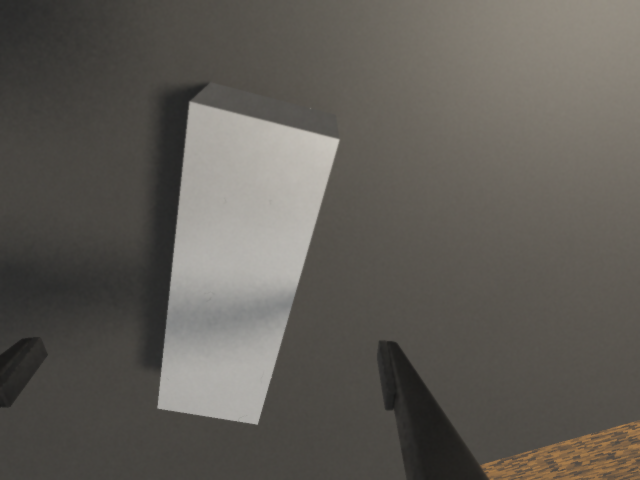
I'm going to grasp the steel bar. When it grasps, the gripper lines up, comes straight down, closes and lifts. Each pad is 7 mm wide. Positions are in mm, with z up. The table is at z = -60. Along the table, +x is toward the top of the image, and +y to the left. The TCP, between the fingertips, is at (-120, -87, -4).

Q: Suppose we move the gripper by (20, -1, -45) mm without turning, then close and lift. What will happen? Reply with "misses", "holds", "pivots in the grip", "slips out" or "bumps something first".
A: pivots in the grip

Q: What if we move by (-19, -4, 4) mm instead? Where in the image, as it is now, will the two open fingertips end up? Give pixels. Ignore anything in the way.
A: (72, 401) and (388, 404)

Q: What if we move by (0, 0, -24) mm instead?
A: (85, 292) and (368, 295)

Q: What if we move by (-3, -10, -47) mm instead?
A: (142, 262) and (389, 265)

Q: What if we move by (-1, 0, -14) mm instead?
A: (70, 314) and (371, 317)

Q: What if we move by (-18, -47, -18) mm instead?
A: (230, 345) and (505, 347)

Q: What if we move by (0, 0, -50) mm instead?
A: (116, 250) and (361, 253)

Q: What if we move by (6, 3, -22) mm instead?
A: (66, 281) and (361, 284)
